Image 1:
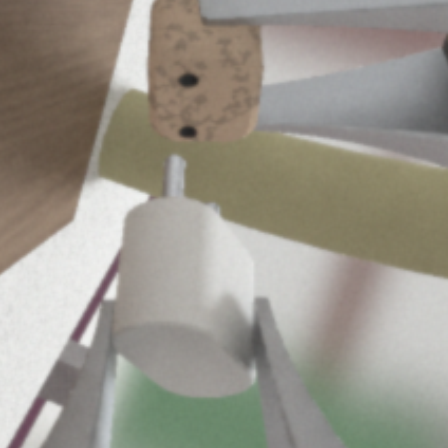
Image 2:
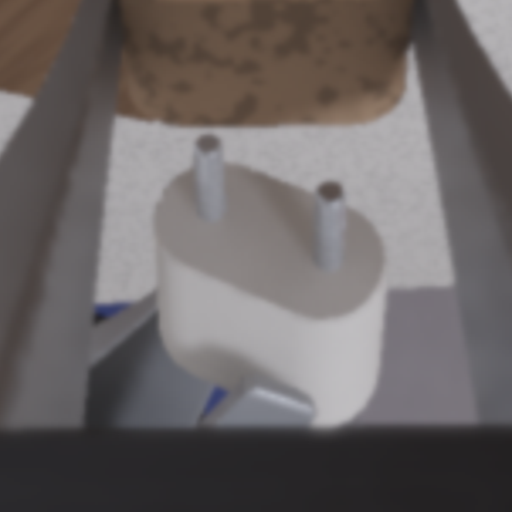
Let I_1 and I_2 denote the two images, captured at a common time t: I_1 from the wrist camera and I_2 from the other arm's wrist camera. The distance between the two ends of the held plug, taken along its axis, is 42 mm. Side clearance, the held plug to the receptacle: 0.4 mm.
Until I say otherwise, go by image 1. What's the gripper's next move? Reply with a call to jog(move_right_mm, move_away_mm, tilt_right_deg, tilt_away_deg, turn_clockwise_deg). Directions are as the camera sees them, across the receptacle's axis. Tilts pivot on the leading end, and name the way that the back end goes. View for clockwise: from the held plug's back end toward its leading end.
jog(-1.3, 1.5, 2, 0, 26)

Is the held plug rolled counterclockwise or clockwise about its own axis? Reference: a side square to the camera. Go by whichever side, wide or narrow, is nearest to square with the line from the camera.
Counterclockwise

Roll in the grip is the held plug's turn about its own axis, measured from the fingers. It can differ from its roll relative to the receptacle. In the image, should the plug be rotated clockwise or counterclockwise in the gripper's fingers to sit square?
clockwise

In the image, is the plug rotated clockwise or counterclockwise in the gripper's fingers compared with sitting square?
counterclockwise
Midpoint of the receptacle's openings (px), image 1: (188, 107)
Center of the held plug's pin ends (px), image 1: (193, 184)
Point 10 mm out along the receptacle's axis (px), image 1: (187, 138)
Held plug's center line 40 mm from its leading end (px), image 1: (186, 353)
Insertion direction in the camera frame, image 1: [0.02, -0.80, 0.60]
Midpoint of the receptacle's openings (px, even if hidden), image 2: (278, 33)
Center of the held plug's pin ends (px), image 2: (268, 166)
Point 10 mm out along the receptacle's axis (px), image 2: (278, 87)
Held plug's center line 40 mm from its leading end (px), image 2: (267, 332)
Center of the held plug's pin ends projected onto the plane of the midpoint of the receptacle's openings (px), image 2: (267, 40)
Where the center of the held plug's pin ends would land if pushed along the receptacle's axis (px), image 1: (193, 103)

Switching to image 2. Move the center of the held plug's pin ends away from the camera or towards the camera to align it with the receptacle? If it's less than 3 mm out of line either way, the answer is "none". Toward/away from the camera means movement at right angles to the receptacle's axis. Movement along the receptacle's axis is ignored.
none

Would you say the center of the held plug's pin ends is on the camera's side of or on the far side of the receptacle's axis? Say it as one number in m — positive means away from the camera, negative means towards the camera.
-0.0013
